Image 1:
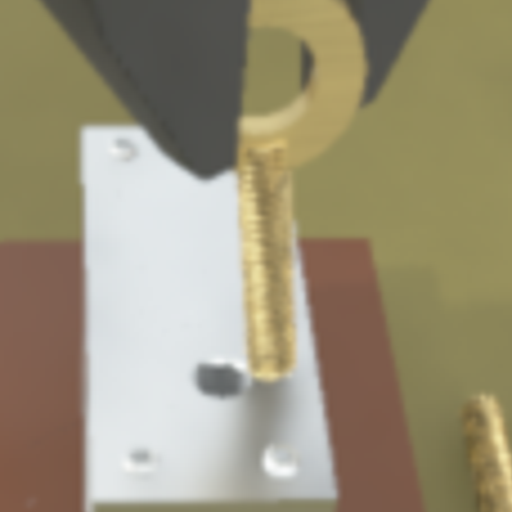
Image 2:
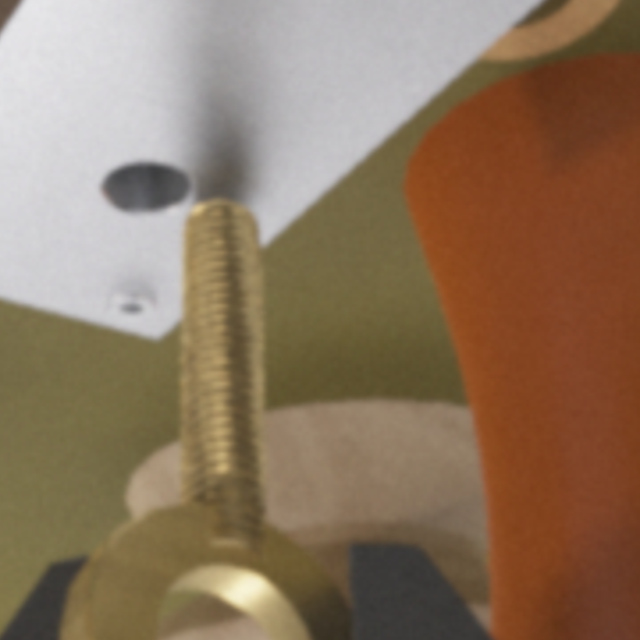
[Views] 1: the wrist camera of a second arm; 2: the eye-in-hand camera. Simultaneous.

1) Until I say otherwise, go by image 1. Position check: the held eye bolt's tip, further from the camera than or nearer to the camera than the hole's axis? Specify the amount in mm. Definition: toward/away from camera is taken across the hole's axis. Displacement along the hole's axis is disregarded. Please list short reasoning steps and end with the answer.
Image 1: leading end at (271, 365), hole at (220, 378)
Image 2: leading end at (221, 226), hole at (147, 189)
Let g be the gap along the axis, d the offset away from image 1's camera, and s the offset to the right in image 1
s ≈ 5.8 mm
In image 1 it looks 2.0 mm out along the axis: 0.74 g + 0.68 d - 0.01 s = 2.0
In image 2 it looks 2.6 mm out along the axis: 0.83 g - 0.45 d + 0.34 s = 2.6
Solving: g = 1.5 mm, d = 1.4 mm
Answer: 1.4 mm further

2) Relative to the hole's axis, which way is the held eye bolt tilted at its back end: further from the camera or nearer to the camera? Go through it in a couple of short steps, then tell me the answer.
If it were straight, the held eye bolt would be seen about 48° from end-on
It's seen about 55° from end-on
Its back end leans 55 - 48 = 7° further from the camera, so its leading end points nearer to the camera
Answer: further

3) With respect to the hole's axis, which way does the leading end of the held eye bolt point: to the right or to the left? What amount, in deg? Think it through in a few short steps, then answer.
Leading end at (271, 365)
30 mm back along its center line: (261, 129)
If it were straight, that would be at (298, 148)
The difference has a component of 38.0 px to the left
At about 9.68 px/mm, that's 38.0 / 9.68 = 3.9 mm
Its back end leans asin(3.9 / 30) = 7° that way, so its leading end points to the right
Answer: 7° right
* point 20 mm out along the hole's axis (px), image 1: (232, 241)
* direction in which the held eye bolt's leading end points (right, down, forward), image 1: [0.13, 0.74, 0.66]
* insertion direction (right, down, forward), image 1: [0.01, 0.65, 0.76]
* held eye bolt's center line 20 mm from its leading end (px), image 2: (223, 447)
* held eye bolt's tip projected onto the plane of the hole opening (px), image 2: (220, 209)
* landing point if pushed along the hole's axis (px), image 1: (270, 374)
